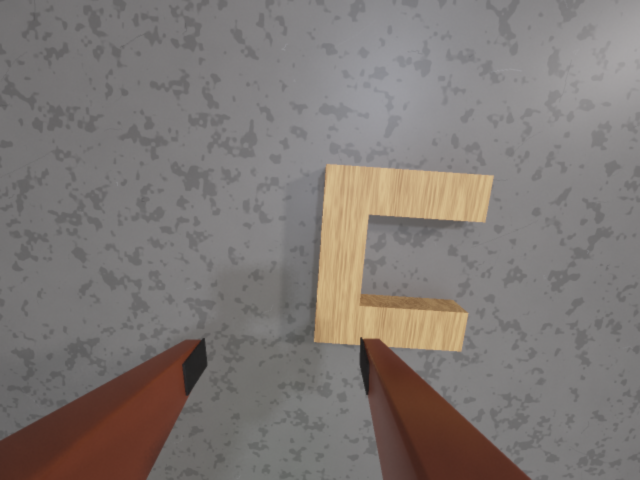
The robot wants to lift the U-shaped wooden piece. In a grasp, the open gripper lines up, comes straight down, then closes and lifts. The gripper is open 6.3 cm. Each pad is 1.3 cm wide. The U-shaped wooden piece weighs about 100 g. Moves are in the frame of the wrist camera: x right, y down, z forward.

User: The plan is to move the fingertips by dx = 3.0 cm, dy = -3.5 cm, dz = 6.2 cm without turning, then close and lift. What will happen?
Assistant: The fingers miss it, and close on air.
